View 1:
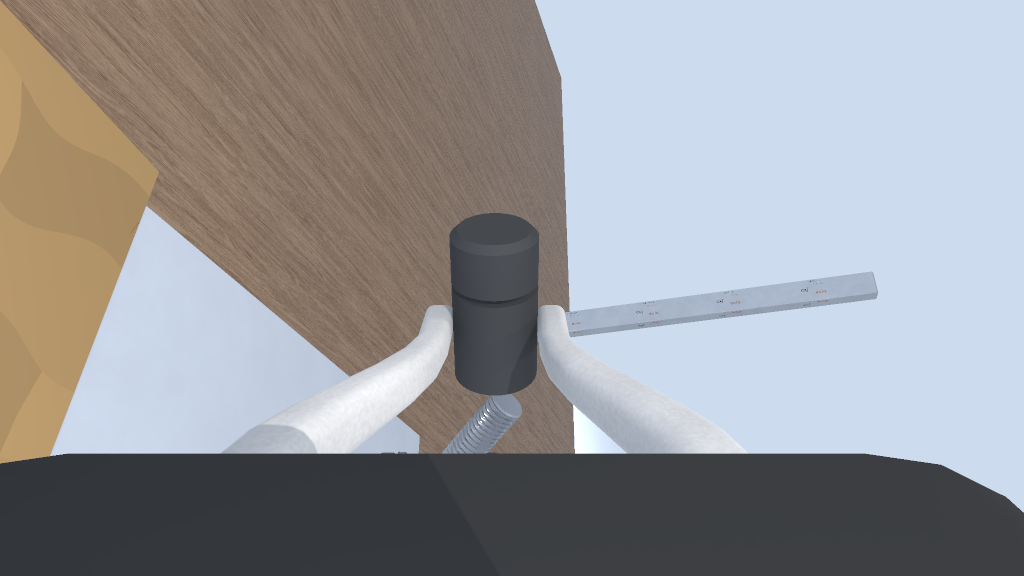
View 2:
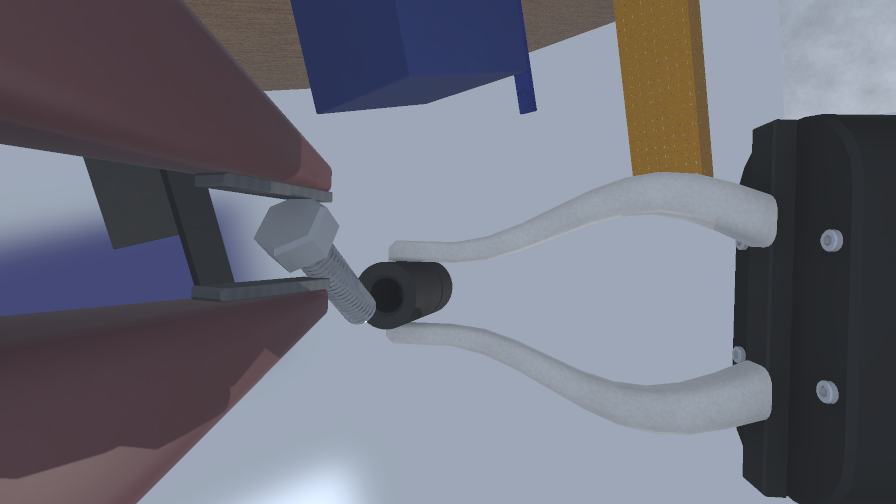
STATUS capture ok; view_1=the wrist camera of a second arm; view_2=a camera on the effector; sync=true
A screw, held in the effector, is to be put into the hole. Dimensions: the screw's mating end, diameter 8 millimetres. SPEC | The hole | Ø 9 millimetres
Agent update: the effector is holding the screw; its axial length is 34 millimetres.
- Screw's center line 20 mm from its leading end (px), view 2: (322, 263)
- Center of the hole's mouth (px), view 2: (384, 295)
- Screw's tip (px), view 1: (508, 402)
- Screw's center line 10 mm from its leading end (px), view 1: (482, 431)
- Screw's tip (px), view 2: (360, 310)
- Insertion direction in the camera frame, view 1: [0.00, -0.87, -0.49]
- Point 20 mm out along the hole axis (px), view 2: (345, 304)
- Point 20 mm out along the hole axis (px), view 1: (496, 444)
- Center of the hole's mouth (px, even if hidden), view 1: (495, 370)
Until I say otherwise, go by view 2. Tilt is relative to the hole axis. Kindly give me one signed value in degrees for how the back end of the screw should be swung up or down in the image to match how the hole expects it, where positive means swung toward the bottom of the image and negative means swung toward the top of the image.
+34°
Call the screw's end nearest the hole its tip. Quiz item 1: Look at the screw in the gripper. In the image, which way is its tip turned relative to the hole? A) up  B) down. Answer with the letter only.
B
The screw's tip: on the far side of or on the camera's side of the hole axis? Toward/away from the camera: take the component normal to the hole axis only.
Far side
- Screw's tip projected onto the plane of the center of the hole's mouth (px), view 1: (508, 366)
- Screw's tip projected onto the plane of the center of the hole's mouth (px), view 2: (378, 305)
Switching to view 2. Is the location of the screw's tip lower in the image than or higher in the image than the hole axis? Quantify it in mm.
2 mm lower
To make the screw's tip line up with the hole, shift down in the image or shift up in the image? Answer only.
Up
